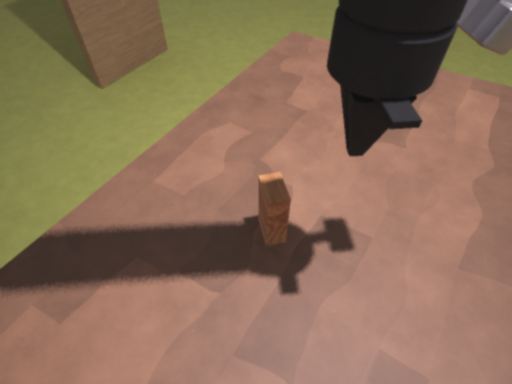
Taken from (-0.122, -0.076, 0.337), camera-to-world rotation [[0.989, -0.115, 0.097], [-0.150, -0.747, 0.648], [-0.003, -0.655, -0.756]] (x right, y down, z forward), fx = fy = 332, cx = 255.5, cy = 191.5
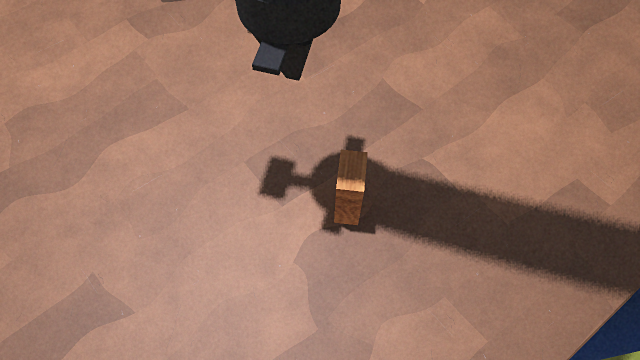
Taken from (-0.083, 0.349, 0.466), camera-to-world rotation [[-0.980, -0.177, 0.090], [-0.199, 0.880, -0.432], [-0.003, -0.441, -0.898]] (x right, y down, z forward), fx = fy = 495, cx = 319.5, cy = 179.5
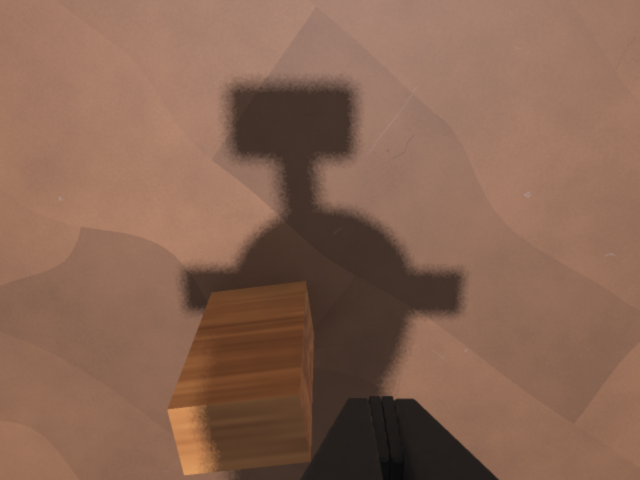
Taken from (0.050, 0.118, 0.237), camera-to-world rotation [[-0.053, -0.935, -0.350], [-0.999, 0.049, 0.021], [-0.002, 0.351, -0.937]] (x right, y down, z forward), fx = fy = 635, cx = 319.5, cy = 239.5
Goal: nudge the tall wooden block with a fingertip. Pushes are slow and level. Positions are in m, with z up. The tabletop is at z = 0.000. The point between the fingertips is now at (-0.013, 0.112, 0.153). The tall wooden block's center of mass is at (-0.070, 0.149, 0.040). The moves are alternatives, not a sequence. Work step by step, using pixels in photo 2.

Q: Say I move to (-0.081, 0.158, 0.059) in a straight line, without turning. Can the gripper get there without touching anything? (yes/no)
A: Path of the gripper's tip: (294, 74) to (360, 192)
Height above the table: 0.153 m to 0.059 m
After 0.097 m, a finger hits the tall wooden block at (341, 166).
Answer: no

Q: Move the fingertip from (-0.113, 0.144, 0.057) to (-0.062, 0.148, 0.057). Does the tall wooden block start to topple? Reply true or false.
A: Center of mass: (349, 189)
Path: (398, 185) to (343, 179)
The push is 0.057 m up, and the edge of the base is 0.012 m past the center of mass.
Tipping takes table friction over about 0.2, and most tables have more.
Answer: true
